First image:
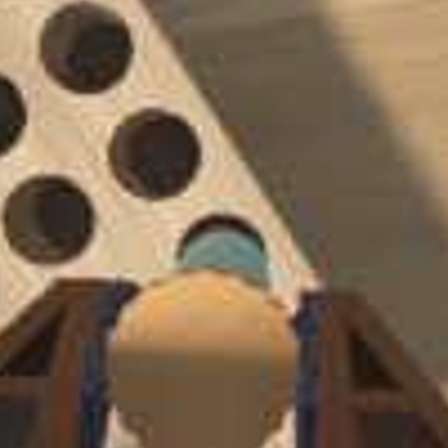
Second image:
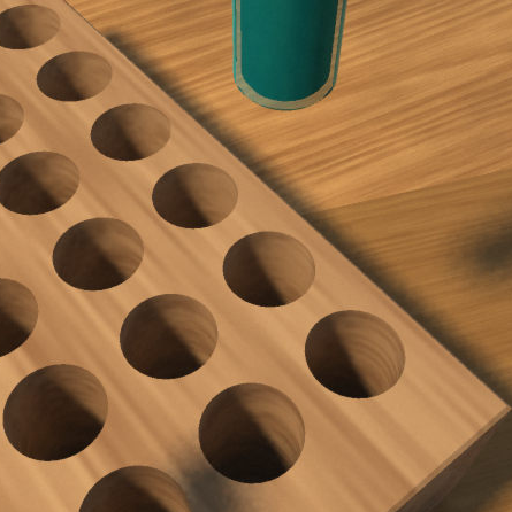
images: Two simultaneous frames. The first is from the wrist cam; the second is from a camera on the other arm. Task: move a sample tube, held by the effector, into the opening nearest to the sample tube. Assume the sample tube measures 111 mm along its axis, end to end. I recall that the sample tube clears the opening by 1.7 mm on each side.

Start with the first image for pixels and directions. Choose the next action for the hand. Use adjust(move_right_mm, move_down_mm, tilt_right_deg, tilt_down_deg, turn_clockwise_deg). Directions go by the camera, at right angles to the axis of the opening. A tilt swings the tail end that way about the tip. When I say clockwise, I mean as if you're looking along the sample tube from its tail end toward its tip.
adjust(-0.9, 0.4, 0, 0, 0)
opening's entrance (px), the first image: (221, 258)
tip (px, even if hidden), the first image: (223, 274)
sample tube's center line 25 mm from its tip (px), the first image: (220, 288)
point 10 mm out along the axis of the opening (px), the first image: (221, 262)
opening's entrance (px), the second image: (268, 267)
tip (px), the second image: (284, 78)
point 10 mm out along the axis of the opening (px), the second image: (270, 237)
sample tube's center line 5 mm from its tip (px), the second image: (286, 50)
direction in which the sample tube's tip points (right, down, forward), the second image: [0.02, 0.56, 0.83]
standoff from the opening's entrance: 4.7 cm
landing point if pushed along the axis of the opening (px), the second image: (273, 265)
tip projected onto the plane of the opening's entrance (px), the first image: (226, 256)
